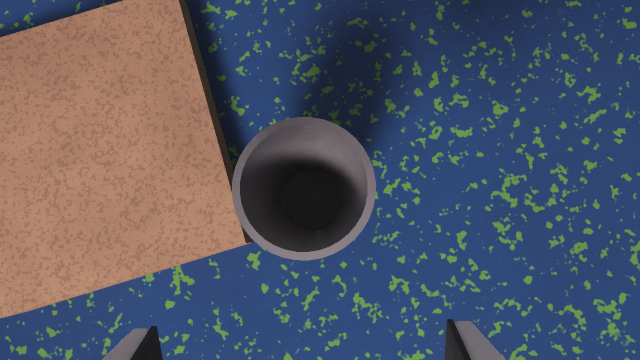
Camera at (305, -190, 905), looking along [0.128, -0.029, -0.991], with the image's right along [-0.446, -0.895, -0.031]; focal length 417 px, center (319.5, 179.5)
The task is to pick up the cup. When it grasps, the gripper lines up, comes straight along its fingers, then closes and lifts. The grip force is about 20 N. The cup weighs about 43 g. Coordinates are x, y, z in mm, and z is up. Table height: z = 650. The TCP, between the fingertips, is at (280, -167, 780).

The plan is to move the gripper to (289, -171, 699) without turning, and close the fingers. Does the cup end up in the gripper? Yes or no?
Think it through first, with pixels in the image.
Open fingertips: (227, 281) and (397, 277)
Their height above the table: 49 mm
Way in: clear.
Between the pads: nothing. They close 6 mm to the side of it.
Answer: No

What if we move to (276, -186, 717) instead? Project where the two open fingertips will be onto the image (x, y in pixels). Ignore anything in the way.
(260, 300) and (448, 295)

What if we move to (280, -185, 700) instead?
(262, 287) and (433, 282)

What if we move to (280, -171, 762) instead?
(193, 329) and (441, 324)
